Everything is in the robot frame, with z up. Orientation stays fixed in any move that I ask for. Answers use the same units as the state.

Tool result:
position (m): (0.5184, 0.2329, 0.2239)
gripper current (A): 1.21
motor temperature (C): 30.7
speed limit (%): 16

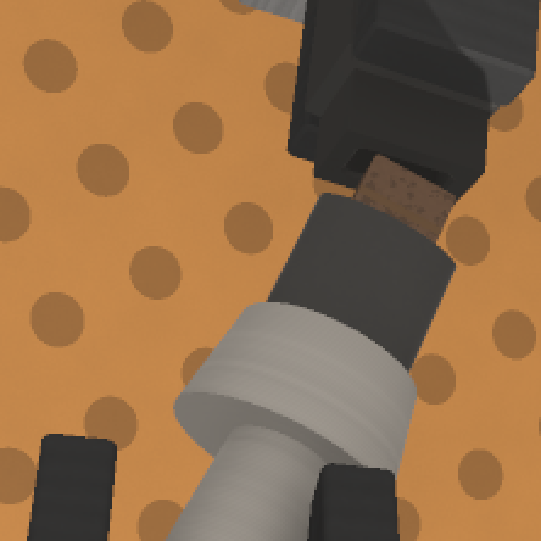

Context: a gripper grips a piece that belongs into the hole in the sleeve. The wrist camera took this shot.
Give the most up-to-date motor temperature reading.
30.7 C
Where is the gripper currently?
(0.5184, 0.2329, 0.2239)
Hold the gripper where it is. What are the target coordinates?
(0.5184, 0.2329, 0.2239)
